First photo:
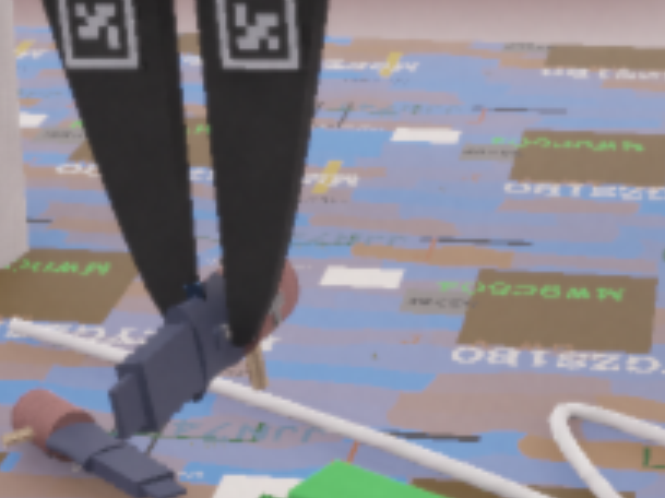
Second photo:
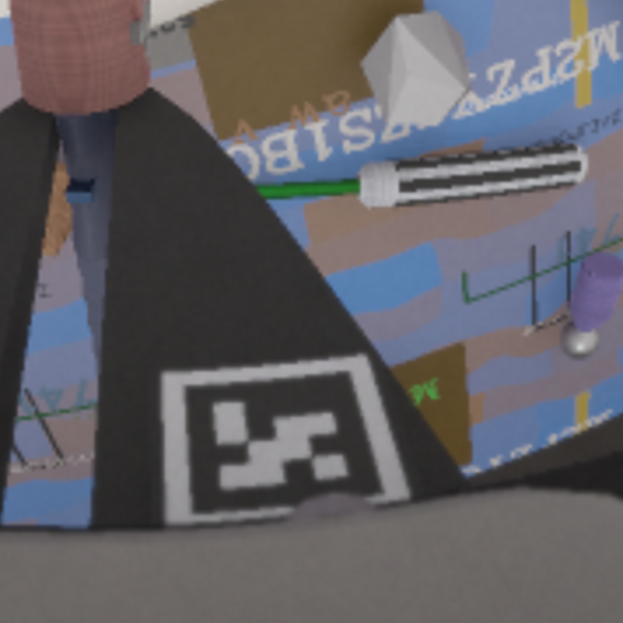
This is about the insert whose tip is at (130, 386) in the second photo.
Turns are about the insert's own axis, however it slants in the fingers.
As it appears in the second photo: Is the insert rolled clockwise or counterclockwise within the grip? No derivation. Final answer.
Clockwise
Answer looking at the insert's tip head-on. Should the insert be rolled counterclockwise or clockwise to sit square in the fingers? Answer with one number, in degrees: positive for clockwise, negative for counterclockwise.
7.6
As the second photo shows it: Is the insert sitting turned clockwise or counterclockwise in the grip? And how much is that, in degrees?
7.6 deg clockwise
